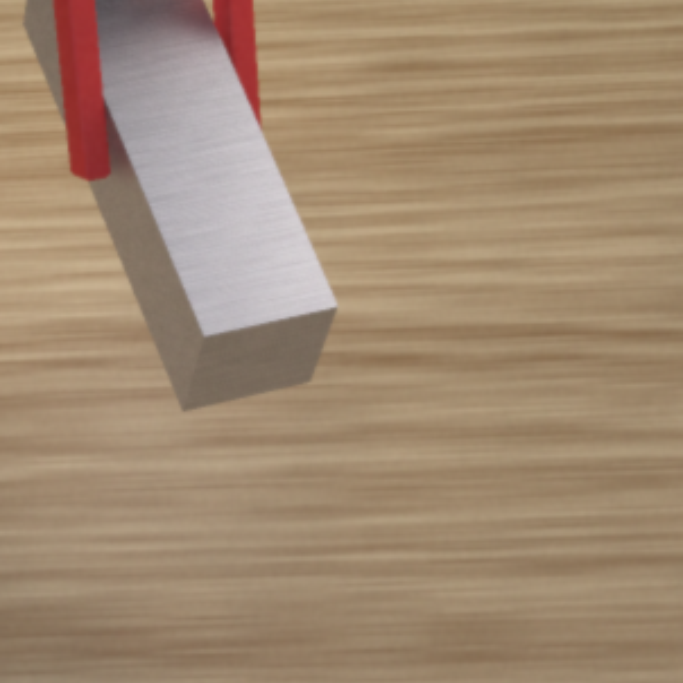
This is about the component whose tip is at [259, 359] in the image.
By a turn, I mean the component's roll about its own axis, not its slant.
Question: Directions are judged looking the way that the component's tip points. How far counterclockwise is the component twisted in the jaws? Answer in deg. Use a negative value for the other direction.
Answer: -7

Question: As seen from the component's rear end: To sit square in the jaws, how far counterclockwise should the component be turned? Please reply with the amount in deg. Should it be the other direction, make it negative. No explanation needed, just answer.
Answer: +7

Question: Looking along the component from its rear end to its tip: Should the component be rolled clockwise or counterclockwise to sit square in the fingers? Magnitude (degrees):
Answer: counterclockwise, 7°
